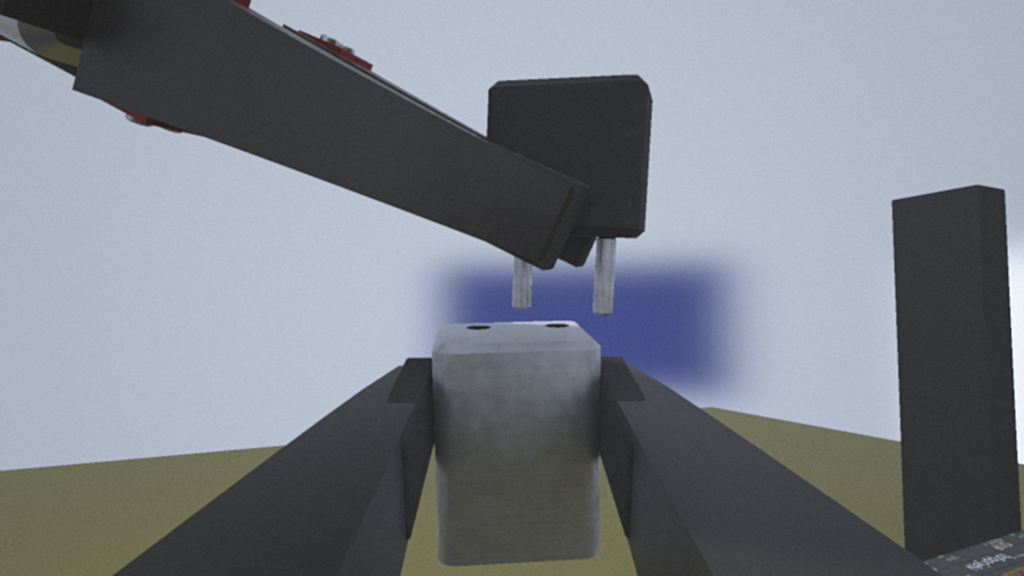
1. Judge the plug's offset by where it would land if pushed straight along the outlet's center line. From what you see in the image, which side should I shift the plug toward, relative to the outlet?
The left
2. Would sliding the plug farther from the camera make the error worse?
No
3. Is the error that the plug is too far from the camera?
No
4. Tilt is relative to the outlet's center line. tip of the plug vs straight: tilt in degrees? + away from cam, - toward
-2°
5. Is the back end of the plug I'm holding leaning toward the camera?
No.
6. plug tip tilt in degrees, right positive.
-3
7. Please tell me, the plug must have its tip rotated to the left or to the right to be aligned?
To the right.
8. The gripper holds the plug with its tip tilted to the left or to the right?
The tip is tilted to the left.
